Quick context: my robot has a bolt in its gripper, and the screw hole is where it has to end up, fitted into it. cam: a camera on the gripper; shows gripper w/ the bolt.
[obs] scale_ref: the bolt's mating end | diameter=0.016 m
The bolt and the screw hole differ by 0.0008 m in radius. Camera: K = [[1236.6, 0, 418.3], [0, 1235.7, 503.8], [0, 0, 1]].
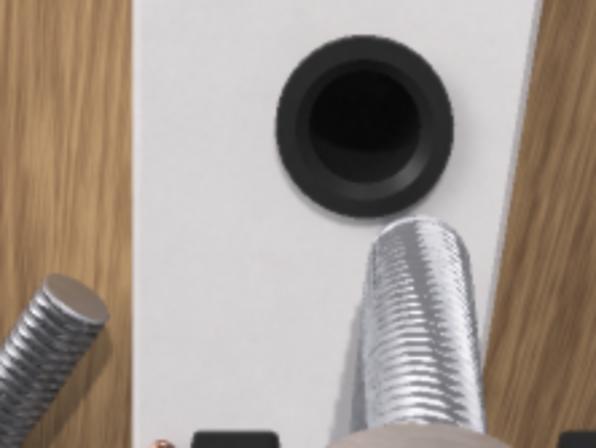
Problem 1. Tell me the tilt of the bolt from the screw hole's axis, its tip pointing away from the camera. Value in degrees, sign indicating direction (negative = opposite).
0
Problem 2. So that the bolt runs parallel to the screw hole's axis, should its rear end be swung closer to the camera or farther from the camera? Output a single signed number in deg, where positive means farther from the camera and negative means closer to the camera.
0
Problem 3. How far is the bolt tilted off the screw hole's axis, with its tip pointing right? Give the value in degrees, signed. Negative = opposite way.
3
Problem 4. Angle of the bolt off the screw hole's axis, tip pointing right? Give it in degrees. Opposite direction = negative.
3
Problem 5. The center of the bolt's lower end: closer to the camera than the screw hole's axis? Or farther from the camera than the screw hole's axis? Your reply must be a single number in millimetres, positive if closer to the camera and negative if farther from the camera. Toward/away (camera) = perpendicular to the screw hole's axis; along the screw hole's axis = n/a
-17.0
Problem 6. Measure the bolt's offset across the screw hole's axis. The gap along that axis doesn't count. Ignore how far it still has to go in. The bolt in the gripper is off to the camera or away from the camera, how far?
Away from the camera, 17.0 mm.
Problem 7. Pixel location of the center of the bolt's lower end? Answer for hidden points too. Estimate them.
x=418, y=263
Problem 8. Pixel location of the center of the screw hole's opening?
x=365, y=131
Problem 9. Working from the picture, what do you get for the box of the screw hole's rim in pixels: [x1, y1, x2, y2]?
[308, 73, 421, 187]
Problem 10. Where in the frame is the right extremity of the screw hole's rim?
x=421, y=125
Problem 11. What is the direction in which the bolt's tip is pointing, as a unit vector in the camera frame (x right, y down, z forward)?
[0.00, -0.52, 0.85]
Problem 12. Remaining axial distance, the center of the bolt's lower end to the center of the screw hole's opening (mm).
Hard to tell when looking along the axis: roughly 0 to 17 mm. A side view would settle it.
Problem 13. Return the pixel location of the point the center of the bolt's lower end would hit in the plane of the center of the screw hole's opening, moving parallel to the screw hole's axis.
x=413, y=232
